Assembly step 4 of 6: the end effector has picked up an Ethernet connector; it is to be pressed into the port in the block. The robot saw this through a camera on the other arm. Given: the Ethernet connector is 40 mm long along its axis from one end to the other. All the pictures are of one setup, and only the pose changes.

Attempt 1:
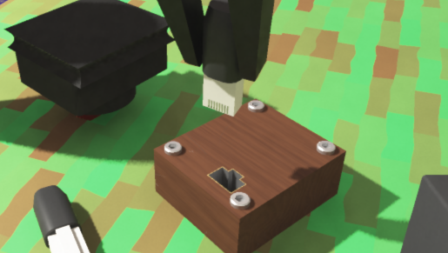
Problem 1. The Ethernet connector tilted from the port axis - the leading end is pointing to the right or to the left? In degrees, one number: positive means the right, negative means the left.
-1
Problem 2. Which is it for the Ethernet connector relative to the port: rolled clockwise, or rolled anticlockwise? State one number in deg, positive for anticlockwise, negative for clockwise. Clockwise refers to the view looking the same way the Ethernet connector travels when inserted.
21
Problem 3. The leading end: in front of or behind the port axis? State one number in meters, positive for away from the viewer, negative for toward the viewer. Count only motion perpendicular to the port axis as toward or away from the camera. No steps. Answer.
0.0043
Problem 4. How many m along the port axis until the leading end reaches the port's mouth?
0.0298 m

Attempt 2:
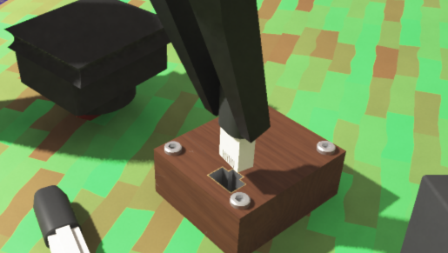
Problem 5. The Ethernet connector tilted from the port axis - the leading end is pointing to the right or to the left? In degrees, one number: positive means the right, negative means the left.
0
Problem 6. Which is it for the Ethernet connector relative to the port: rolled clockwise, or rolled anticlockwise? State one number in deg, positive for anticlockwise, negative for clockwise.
-10
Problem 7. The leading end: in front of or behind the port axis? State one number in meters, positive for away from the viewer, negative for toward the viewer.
0.0006
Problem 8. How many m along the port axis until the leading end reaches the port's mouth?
0.0088 m
